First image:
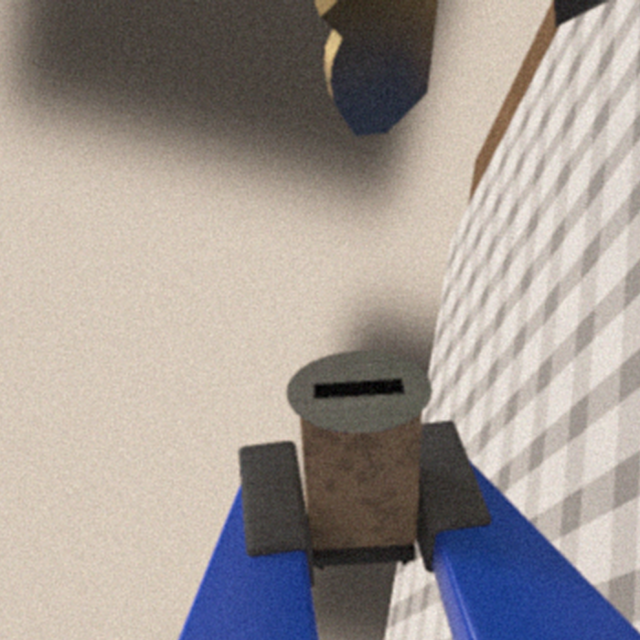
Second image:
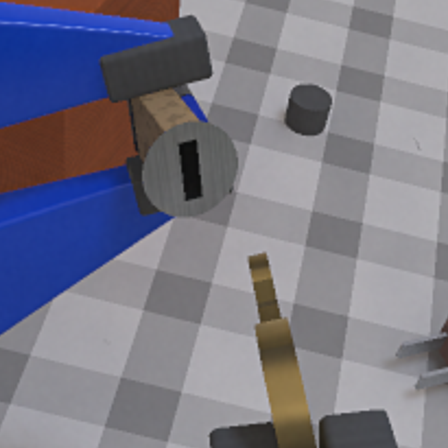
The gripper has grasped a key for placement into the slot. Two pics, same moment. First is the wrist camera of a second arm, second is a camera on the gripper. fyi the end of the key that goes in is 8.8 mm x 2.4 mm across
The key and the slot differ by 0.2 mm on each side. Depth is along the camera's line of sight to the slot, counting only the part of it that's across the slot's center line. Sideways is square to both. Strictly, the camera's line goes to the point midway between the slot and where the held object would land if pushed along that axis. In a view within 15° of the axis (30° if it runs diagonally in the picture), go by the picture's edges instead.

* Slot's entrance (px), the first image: (358, 389)
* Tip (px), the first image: (367, 127)
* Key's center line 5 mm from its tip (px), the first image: (370, 65)
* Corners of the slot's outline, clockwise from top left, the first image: (313, 384), (402, 378), (405, 394), (314, 399)
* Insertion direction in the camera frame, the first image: [0.05, 0.79, 0.61]
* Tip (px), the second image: (258, 262)
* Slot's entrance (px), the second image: (190, 170)
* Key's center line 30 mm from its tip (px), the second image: (294, 427)
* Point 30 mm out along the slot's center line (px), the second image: (268, 275)
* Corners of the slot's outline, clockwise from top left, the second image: (178, 143), (196, 138), (202, 196), (185, 201)
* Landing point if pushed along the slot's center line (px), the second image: (195, 177)
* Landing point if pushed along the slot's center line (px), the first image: (369, 385)
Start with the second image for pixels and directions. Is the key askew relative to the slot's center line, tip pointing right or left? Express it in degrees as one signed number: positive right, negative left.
14
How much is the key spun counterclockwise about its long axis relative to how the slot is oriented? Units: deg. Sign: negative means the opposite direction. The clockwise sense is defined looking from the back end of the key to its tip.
8
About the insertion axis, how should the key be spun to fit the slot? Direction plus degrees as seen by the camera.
CW 8°
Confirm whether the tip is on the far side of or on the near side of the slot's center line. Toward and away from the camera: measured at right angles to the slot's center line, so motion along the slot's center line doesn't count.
Far side
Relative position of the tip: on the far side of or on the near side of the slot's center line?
Far side
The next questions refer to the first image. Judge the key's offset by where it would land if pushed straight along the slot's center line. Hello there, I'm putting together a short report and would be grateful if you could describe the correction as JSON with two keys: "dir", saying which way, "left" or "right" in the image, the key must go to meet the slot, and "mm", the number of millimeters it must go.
{"dir": "left", "mm": 1}
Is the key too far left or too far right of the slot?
right
